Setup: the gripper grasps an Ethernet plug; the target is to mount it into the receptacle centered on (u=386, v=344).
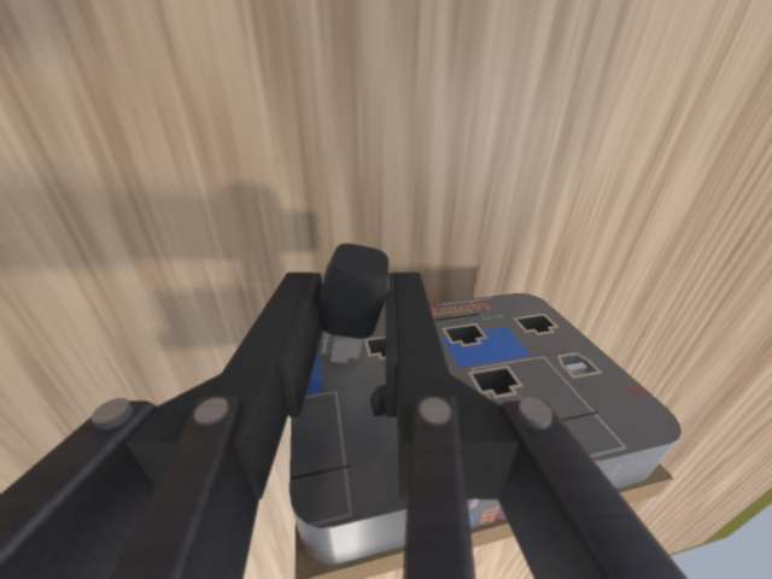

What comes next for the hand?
Tilt the Ethernet plug's rear end 12° left and 14° farther from the camera, pivoting on its tip. Roll it 13° counterclockwise, as seen from its rear end. Shift the Ethernet plug 15.1 mm right and 4.8 mm farther from the camera. Then guide it straight in.
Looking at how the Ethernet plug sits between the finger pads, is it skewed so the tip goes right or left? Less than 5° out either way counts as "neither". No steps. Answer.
left
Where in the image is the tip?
[340, 348]
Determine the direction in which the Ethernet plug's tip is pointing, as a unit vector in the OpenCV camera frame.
[-0.23, 0.69, 0.68]
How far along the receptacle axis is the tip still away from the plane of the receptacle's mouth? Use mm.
3.7 mm
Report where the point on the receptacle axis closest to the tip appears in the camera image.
[386, 336]
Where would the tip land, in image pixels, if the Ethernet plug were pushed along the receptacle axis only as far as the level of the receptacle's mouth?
[341, 356]
